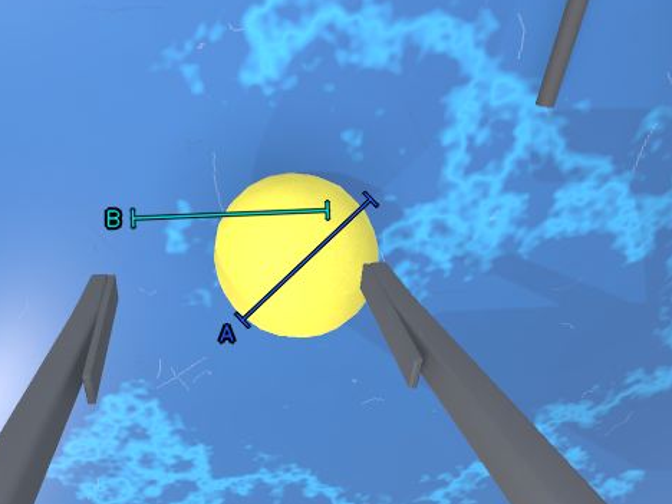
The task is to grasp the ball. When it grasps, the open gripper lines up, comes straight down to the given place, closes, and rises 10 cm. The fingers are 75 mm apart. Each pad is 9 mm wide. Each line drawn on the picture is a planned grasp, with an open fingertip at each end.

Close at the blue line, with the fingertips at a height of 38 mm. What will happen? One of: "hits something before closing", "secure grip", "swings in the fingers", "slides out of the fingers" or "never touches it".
secure grip
